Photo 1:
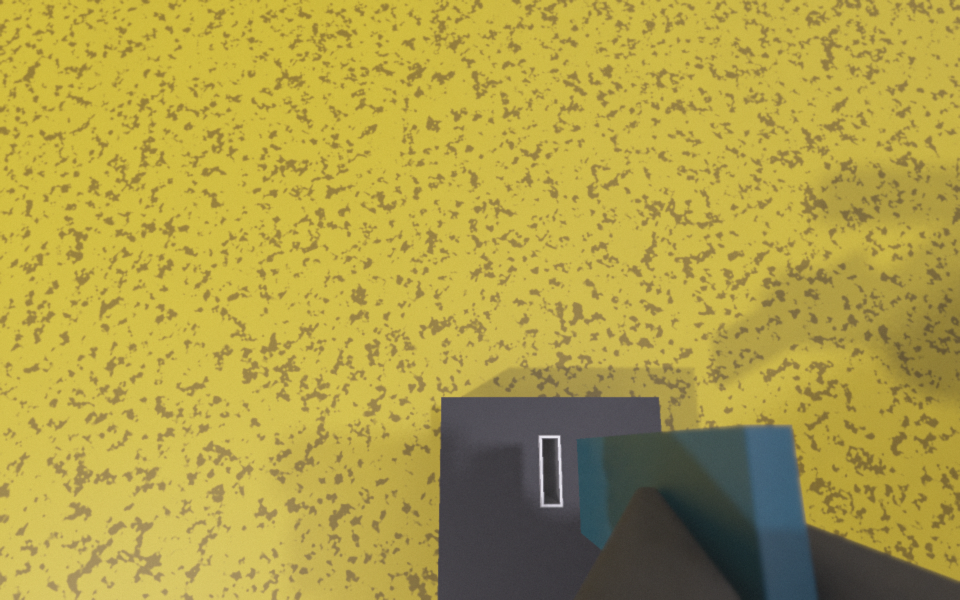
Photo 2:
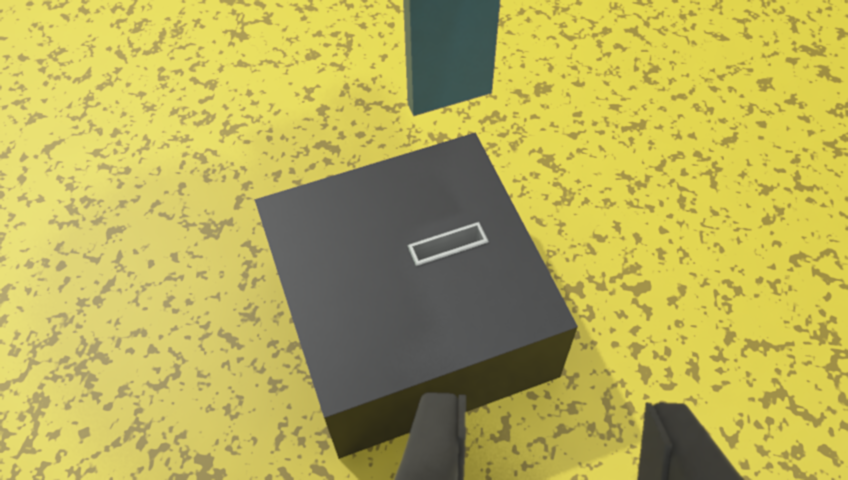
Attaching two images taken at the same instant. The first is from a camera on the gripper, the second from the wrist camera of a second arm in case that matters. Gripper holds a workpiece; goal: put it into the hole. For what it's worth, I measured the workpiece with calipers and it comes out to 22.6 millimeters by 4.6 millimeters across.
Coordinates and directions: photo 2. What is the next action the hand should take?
It's lined up and straight, so guide it straight in.
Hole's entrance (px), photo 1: (550, 470)
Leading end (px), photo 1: (587, 484)
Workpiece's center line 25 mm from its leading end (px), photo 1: (610, 492)
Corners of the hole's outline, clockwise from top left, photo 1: (541, 438), (557, 438), (560, 504), (543, 504)
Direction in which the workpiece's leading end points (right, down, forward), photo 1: [0.00, 0.26, 0.97]
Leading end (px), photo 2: (450, 99)
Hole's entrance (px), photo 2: (448, 242)
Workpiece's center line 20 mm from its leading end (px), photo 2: (451, 44)
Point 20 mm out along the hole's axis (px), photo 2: (448, 210)
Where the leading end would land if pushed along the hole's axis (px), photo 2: (446, 243)
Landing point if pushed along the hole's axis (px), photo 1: (551, 471)
